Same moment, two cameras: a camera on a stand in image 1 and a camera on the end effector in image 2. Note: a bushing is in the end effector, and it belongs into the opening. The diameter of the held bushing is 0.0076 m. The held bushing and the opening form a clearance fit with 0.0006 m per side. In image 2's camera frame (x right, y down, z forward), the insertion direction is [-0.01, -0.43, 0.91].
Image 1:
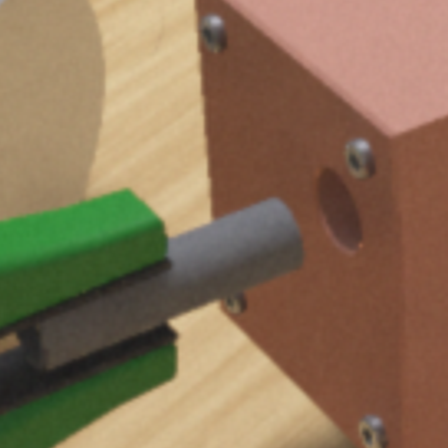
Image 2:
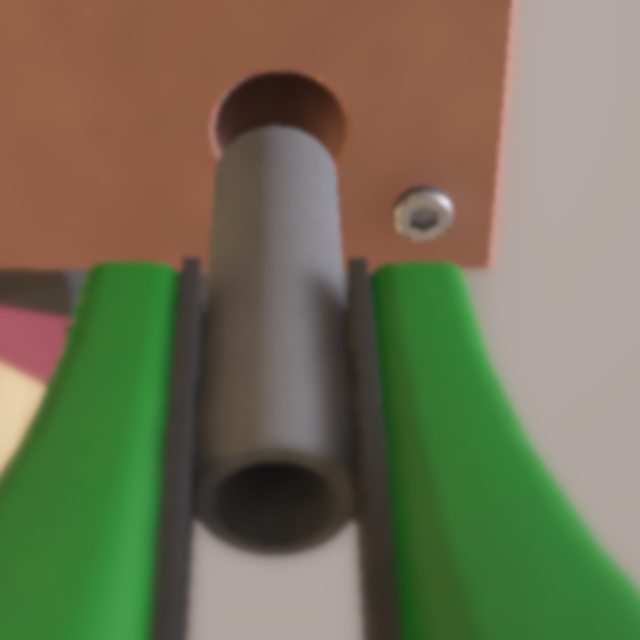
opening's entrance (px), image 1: [336, 210]
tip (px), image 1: [284, 233]
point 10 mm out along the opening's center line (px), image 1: [250, 244]
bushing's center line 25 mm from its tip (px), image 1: [59, 322]
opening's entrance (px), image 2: [280, 132]
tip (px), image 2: [275, 180]
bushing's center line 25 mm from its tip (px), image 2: [274, 455]
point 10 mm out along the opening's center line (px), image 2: [281, 213]
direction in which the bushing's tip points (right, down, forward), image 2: [0.00, -0.43, 0.90]
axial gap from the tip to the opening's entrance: 6.1 mm
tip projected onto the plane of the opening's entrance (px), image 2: [275, 132]
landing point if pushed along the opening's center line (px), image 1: [336, 213]

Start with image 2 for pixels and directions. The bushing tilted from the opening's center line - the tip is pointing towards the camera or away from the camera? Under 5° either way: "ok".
ok

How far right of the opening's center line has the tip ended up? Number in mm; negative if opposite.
-0.4

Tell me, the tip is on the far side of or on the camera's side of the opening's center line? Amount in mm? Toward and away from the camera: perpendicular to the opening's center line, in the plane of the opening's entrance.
0.0 mm
